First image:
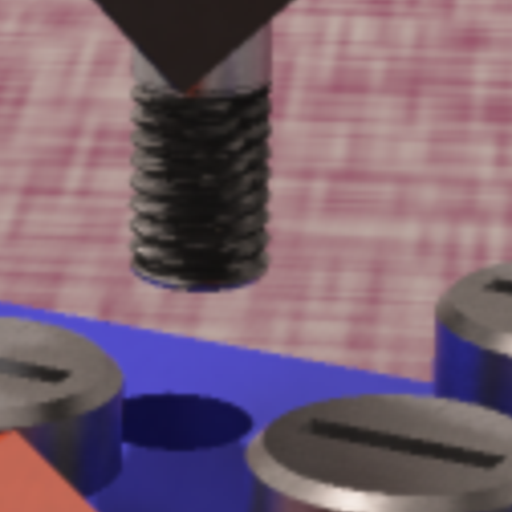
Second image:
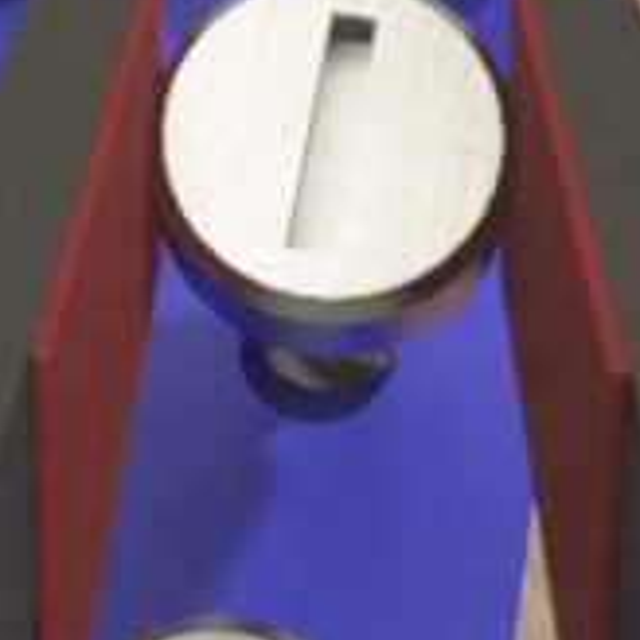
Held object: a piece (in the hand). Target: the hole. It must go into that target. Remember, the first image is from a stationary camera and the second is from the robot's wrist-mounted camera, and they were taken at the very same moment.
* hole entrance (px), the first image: [174, 421]
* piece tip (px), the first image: [199, 270]
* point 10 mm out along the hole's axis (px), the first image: [175, 287]
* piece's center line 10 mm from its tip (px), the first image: [200, 133]
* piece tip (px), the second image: [329, 314]
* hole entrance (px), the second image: [316, 341]
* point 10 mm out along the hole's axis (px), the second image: [317, 298]
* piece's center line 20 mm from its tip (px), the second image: [331, 208]
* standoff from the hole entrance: 11.2 mm
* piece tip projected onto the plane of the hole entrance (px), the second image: [328, 363]
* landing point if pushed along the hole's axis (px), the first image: [197, 419]

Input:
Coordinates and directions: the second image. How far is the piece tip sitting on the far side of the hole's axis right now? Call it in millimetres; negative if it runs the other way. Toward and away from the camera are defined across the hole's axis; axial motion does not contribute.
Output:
-1.4

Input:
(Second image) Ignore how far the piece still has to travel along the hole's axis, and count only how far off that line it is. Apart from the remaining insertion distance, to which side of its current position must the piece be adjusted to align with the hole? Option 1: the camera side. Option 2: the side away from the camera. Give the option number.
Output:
2

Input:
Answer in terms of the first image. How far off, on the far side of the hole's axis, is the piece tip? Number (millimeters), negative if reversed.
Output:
0.4
